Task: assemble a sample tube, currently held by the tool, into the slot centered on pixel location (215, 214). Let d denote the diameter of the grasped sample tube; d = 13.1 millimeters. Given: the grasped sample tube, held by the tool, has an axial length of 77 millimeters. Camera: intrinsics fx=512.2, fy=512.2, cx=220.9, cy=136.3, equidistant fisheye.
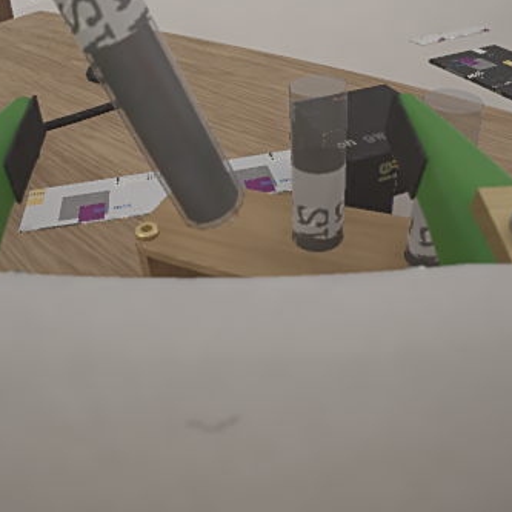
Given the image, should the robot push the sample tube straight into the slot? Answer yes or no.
No. Swing the sample tube's tail end 20° to the right and 2° toward the viewer, pivoting on its tip. Move the sample tube 37 mm away from the viewer. Then slide it straight in.
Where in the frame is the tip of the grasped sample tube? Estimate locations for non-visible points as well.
(215, 209)
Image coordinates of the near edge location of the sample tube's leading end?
(217, 226)
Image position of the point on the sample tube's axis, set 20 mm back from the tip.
(167, 124)
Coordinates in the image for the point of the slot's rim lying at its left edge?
(191, 217)
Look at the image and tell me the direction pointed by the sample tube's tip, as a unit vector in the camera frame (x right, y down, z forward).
[0.42, 0.81, 0.40]
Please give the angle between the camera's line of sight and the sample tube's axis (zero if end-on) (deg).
59
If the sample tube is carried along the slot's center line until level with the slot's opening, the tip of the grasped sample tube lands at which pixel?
(227, 308)
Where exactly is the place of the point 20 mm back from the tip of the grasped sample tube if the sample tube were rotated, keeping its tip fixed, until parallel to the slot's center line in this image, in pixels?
(204, 115)
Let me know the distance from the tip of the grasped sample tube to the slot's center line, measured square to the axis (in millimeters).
37
